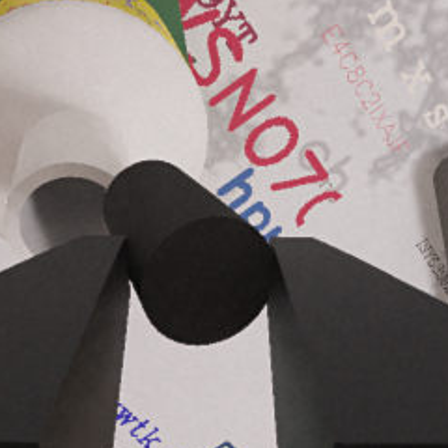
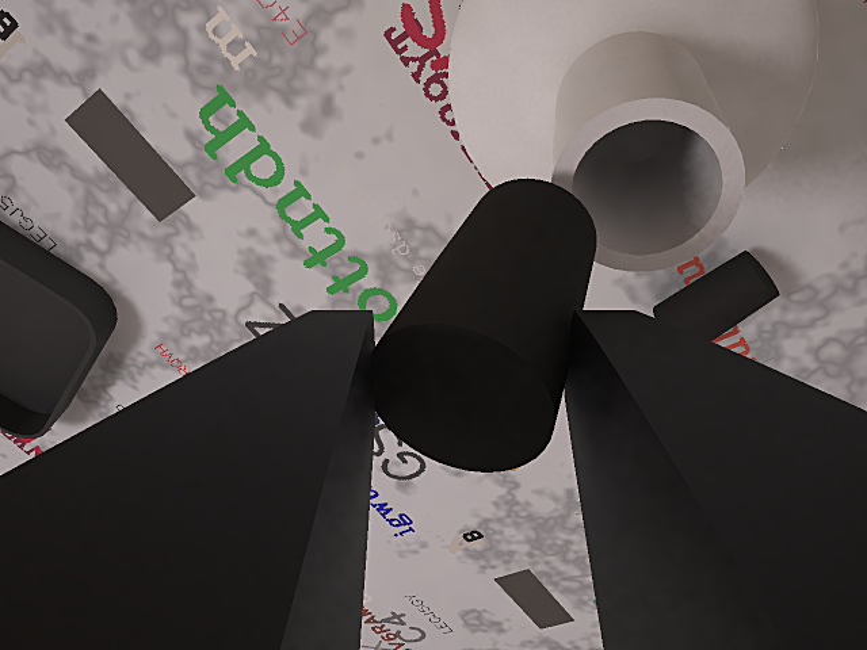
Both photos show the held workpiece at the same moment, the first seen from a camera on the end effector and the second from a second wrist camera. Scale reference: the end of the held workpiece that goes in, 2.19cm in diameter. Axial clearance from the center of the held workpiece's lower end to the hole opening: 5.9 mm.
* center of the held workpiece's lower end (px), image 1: (150, 205)
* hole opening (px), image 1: (72, 224)
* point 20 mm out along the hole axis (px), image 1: (70, 269)
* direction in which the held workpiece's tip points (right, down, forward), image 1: [-0.34, -0.36, 0.87]
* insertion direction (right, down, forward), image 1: [-0.17, -0.44, 0.88]
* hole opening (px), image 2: (645, 191)
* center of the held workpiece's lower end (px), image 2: (532, 237)
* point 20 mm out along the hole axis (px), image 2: (657, 255)
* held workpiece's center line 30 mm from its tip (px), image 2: (477, 357)
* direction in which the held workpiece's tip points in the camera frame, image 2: [0.33, -0.59, 0.73]
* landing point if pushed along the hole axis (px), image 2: (533, 219)
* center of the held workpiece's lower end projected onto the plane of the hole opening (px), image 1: (147, 194)

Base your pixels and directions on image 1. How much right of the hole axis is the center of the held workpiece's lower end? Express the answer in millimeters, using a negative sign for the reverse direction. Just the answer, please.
16.7

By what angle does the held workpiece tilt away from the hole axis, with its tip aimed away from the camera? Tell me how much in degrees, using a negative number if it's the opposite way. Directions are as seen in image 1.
3

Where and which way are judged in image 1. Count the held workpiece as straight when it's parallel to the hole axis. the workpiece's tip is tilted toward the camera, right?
no

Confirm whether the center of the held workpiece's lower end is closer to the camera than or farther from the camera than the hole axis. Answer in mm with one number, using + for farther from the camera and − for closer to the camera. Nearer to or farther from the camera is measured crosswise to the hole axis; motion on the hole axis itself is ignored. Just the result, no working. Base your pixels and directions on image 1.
-6.1

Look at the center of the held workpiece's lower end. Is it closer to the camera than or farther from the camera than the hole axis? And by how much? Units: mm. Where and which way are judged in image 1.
closer, 6.1 mm

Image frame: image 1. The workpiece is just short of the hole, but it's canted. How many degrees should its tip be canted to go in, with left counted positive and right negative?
-10°

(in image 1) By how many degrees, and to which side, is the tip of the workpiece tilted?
10° to the left

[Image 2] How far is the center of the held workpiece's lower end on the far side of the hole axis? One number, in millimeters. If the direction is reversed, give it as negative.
3.6

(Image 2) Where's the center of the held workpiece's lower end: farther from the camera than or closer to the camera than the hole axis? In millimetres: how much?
farther, 3.6 mm
